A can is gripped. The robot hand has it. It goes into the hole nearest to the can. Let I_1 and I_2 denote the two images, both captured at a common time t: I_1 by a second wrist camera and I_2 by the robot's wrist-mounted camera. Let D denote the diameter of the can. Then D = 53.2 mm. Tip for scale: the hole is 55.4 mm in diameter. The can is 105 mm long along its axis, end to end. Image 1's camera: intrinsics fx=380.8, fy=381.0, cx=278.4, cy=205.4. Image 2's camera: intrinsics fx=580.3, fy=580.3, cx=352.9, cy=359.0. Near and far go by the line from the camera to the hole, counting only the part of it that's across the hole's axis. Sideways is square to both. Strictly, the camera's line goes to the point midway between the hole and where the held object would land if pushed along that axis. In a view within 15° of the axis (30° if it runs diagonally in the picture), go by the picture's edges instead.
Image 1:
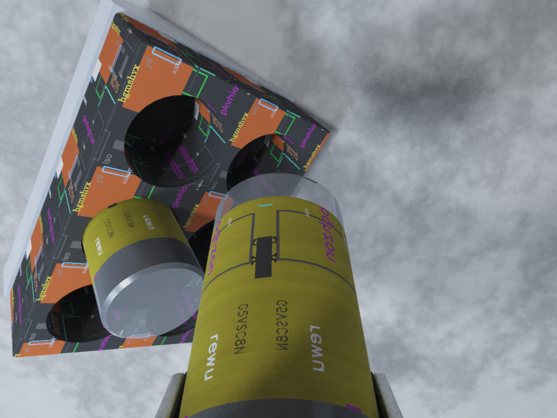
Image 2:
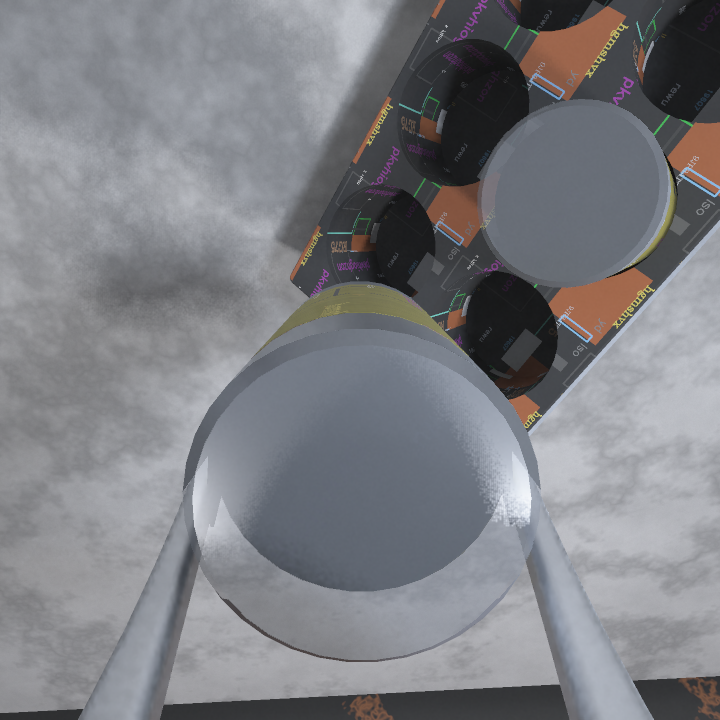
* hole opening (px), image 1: (178, 144)
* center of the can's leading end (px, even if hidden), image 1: (278, 220)
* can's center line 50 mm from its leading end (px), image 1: (278, 324)
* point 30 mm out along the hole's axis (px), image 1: (197, 173)
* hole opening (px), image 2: (489, 337)
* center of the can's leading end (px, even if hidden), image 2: (359, 363)
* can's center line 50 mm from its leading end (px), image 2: (360, 406)
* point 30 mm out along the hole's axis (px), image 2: (465, 349)
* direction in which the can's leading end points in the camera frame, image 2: [0.01, -0.20, 0.98]
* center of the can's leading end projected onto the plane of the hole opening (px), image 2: (446, 330)
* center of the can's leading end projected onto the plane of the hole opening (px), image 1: (211, 138)
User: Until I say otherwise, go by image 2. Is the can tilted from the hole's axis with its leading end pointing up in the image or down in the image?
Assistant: up
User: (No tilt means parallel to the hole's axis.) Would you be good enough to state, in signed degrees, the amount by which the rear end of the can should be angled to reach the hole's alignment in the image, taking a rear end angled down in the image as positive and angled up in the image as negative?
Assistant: -12°
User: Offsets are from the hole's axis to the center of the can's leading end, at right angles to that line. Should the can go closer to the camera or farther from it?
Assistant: Closer
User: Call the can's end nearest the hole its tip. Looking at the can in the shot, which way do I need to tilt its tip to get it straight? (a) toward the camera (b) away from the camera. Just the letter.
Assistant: a
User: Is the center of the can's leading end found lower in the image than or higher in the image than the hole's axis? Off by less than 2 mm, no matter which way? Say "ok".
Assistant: higher
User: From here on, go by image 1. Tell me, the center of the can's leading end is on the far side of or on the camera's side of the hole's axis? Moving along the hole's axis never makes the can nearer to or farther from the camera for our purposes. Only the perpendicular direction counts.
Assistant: far side
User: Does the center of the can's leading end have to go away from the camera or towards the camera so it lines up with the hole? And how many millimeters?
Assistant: towards, 9 mm
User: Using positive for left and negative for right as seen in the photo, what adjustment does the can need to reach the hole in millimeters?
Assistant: +17 mm
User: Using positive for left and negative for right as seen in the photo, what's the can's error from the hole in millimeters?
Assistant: -17 mm
